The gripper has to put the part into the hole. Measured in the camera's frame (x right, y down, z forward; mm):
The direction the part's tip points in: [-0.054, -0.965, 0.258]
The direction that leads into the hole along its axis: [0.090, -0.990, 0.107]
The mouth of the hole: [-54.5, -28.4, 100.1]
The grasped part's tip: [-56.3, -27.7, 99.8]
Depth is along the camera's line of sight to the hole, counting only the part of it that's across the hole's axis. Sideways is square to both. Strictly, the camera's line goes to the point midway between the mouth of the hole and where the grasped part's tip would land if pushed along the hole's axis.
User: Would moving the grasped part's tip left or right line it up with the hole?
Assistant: right
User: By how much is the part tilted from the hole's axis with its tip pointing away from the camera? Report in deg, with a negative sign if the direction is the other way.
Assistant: 11.8
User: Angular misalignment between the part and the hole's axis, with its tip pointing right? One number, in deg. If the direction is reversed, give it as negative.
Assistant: -2.5
